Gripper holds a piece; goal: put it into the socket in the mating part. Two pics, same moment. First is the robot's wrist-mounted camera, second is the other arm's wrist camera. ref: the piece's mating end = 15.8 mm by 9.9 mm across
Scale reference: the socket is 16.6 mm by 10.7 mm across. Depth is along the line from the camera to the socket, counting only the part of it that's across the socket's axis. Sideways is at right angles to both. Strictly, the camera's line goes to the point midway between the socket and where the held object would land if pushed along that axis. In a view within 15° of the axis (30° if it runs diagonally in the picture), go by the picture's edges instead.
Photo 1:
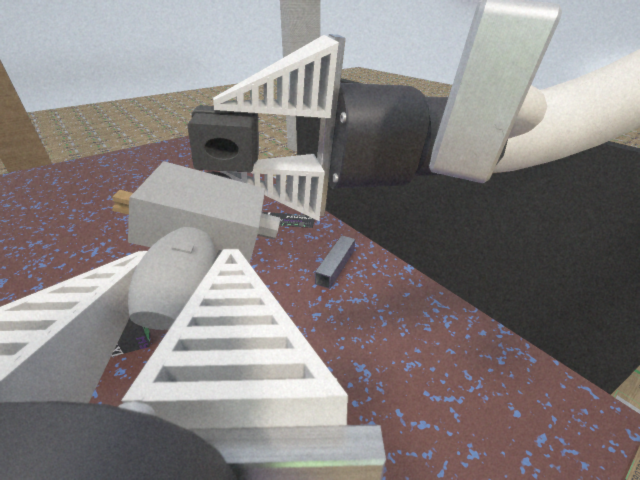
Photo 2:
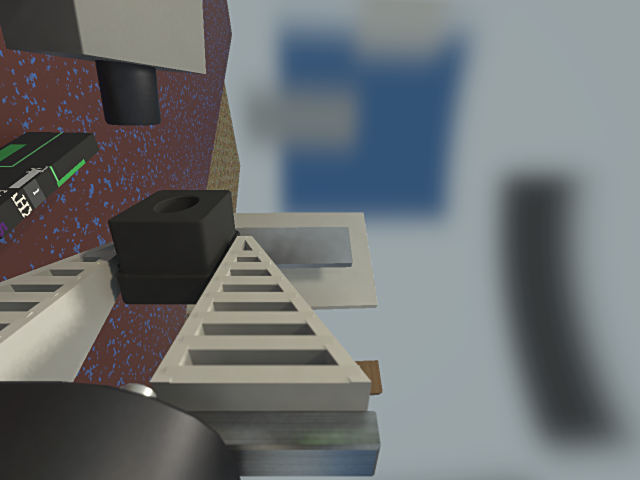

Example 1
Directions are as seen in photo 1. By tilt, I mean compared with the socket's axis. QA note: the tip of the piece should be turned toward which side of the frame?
Left
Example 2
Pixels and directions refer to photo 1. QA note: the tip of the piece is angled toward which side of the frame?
Right
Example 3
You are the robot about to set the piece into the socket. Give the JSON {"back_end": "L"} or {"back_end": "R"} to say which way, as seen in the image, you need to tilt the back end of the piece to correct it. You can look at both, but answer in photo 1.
{"back_end": "R"}
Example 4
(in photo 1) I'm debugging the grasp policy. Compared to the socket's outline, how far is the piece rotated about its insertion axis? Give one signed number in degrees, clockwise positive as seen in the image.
13.6°
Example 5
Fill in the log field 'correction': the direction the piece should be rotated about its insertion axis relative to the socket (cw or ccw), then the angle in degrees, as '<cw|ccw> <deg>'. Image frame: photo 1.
ccw 13.6
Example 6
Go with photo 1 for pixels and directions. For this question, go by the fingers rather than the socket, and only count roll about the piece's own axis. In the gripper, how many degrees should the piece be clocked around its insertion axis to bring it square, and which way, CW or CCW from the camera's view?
19.4° CCW
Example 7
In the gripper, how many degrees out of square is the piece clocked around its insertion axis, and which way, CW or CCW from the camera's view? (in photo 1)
19.4° CW
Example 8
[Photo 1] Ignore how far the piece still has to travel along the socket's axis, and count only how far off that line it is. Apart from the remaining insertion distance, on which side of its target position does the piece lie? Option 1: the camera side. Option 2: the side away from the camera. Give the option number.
2
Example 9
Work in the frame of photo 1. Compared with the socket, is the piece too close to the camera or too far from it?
Too far
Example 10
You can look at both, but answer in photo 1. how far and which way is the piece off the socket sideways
4.0 mm right
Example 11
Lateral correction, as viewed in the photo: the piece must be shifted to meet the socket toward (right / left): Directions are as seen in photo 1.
Left
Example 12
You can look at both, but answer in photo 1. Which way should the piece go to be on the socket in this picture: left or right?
left
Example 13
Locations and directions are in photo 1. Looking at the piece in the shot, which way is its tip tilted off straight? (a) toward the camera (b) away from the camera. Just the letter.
b
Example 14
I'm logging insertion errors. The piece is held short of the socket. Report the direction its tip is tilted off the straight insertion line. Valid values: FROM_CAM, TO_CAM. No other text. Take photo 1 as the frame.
FROM_CAM
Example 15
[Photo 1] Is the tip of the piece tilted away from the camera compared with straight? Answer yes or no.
yes
